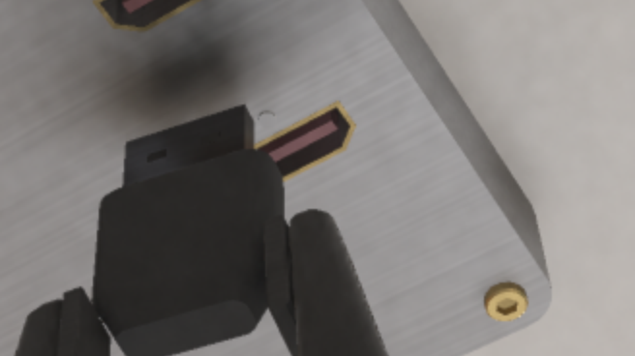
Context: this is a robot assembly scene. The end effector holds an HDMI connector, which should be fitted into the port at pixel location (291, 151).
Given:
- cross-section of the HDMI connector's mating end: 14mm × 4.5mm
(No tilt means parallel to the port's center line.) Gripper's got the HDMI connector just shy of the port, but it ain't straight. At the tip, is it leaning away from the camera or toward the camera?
Toward
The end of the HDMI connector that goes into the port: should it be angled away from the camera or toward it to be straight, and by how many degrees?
Away from the camera, 5°
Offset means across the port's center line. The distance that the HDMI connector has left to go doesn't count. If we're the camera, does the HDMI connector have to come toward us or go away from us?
away from us
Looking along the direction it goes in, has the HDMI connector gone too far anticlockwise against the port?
No
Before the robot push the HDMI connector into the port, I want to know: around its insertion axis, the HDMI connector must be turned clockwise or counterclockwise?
Counterclockwise
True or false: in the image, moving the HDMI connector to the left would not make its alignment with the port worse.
False
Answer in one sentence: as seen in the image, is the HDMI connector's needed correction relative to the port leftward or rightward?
Its needed correction is rightward.
